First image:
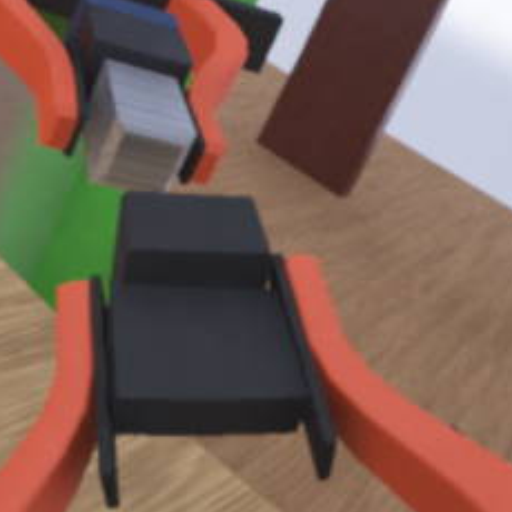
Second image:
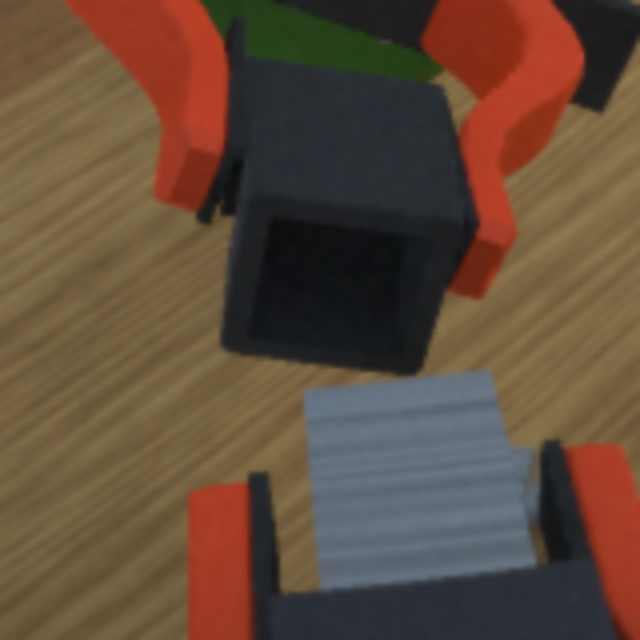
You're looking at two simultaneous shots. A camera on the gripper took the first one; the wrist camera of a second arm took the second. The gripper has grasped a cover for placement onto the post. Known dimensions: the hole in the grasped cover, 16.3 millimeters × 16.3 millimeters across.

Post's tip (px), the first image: [143, 164]
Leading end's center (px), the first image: [180, 245]
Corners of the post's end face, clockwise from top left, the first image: [125, 130], [184, 145], [161, 195], [102, 182]
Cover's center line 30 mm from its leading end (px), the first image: [204, 378]
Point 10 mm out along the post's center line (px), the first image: [151, 195]
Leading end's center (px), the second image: [338, 290]
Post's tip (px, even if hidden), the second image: [397, 429]
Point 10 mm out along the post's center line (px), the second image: [385, 355]
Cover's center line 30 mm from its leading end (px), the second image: [336, 128]
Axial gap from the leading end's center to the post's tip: 21.6 mm
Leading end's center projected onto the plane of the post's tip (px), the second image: [357, 441]
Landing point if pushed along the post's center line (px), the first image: [159, 172]
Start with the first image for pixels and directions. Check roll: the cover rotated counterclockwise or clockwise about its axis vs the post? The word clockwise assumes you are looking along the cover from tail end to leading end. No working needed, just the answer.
Counterclockwise
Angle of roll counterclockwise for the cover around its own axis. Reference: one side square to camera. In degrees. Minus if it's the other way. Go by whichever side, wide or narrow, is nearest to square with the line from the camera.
-16
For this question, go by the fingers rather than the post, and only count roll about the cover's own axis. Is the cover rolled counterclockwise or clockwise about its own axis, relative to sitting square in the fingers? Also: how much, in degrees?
Clockwise, 12 deg
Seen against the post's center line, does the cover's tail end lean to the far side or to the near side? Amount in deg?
Near side, 2 deg
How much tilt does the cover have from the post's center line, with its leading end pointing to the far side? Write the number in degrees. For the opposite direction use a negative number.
2
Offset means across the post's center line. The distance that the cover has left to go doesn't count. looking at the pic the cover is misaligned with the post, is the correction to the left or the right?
to the left
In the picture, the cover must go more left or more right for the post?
More left
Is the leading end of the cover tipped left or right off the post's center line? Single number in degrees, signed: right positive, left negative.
3
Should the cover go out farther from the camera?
No
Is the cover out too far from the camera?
Yes
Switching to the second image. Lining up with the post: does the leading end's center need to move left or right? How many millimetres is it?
Right, 3.7 mm
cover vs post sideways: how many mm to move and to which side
3.7 mm, right
